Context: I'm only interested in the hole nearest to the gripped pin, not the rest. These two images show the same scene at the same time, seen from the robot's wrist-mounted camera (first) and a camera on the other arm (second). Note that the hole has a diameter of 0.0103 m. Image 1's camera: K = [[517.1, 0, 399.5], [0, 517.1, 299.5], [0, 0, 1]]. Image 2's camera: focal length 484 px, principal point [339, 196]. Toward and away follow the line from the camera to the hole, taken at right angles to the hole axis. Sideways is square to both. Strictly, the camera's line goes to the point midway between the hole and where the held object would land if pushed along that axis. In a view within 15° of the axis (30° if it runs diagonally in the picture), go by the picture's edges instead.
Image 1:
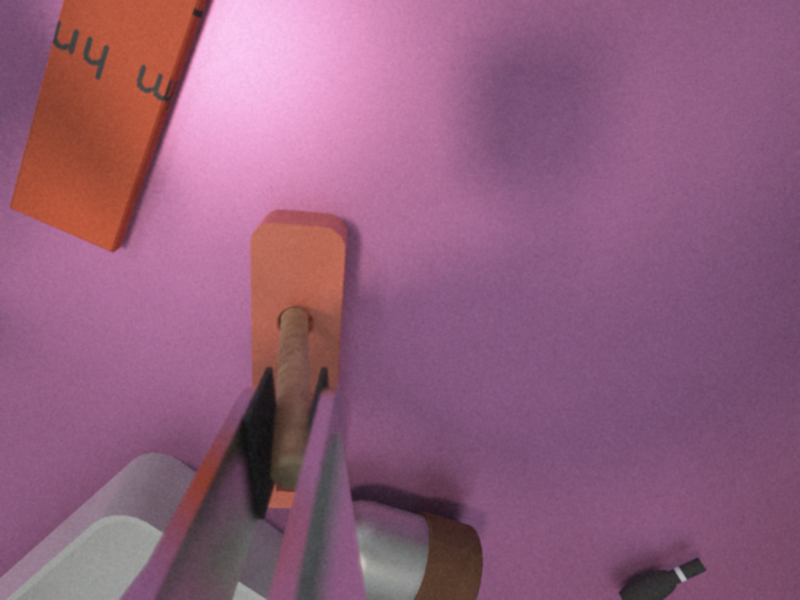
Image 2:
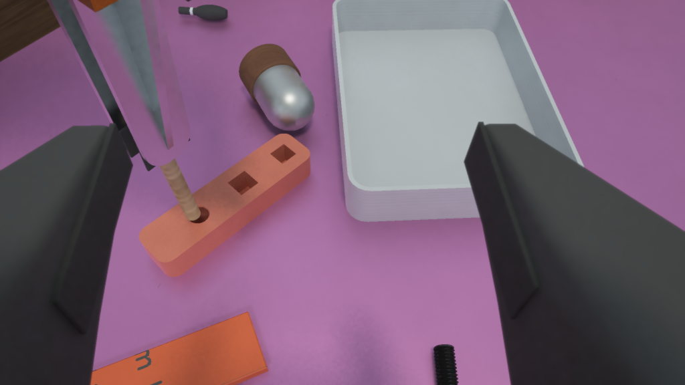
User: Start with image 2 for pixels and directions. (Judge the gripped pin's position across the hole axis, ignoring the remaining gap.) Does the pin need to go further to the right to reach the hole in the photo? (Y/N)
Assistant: Y
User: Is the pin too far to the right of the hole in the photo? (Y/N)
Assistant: N
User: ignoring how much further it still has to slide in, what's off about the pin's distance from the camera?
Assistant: it's too close
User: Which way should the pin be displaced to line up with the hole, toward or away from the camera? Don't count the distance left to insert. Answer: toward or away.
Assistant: away
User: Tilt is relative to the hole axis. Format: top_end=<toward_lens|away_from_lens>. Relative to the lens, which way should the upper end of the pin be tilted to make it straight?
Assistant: top_end=toward_lens
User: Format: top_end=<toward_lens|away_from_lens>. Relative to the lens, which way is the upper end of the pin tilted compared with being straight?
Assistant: top_end=away_from_lens
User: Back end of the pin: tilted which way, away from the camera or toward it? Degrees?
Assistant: Away from the camera, 7°
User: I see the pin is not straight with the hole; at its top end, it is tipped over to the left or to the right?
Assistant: It is tipped to the left.
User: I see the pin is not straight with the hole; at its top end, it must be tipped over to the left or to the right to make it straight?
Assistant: It must be tipped to the right.
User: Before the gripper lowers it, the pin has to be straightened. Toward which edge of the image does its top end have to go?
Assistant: Right
